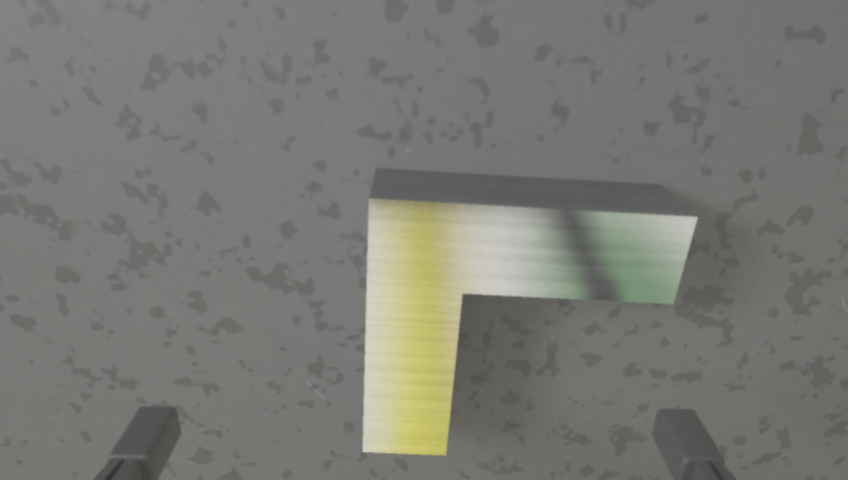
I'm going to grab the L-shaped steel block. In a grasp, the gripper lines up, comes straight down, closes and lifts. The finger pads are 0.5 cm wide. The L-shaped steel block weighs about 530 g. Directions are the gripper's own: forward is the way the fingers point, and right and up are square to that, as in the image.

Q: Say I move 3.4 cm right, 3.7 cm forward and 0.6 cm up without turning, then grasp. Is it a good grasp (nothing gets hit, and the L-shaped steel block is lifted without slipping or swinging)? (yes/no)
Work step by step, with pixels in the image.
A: Open fingertips: (350, 309) and (732, 311)
Their height above the table: 1.1 cm
Way in: clear.
The fingers overlap it by 1.1 cm from their tips.
Width at the pads: 2.3 cm
Once gripped, the pads press on it about 5° from head-on.
Weight: about 530 g
Center of mass: (472, 285), 1.8 cm horizontally from the middle of where it's gripped
The pads can hold that.
Answer: yes

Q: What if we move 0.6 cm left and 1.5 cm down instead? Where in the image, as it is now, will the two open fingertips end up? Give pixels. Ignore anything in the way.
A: (163, 472) and (614, 474)
